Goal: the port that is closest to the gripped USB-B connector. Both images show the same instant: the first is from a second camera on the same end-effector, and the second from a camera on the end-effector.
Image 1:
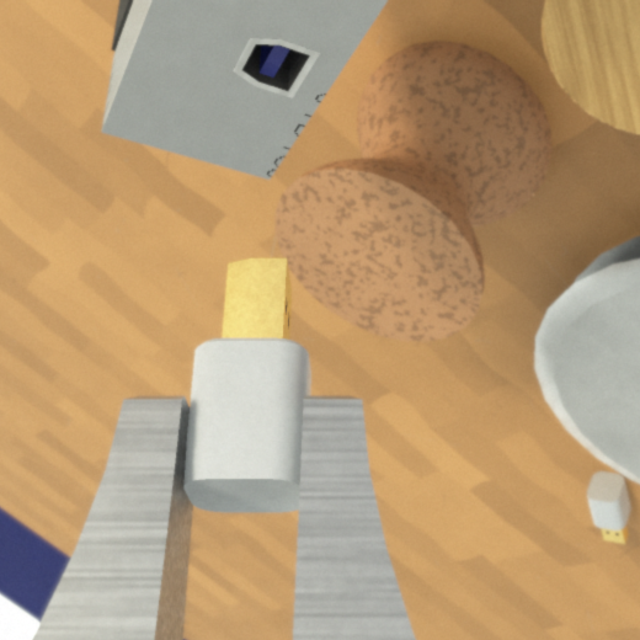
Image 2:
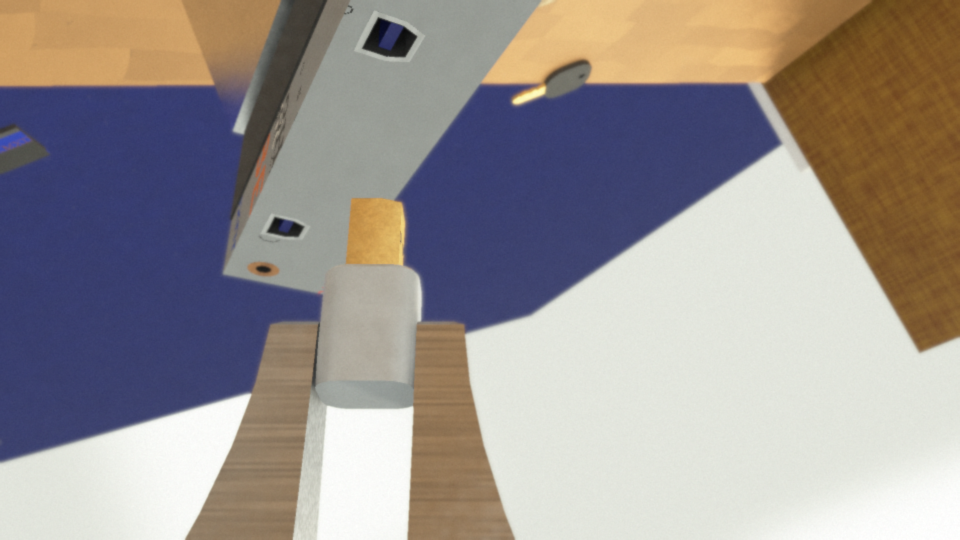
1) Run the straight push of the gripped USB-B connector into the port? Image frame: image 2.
Not yet. Roll the gripped USB-B connector 26° clockwise, as seen from its rear end. Then push it straight in.
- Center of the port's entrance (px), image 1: (274, 65)
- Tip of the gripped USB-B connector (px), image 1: (260, 273)
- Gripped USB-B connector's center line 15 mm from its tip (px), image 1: (253, 382)
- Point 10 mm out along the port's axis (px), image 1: (270, 121)
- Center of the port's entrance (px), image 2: (390, 40)
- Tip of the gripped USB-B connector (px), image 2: (379, 211)
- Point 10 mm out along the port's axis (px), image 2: (387, 85)
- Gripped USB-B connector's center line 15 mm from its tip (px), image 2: (373, 301)
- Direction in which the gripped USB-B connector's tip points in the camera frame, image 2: [0.00, -0.89, 0.47]
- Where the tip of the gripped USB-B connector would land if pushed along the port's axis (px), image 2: (390, 40)
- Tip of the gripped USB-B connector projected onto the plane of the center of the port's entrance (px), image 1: (274, 65)
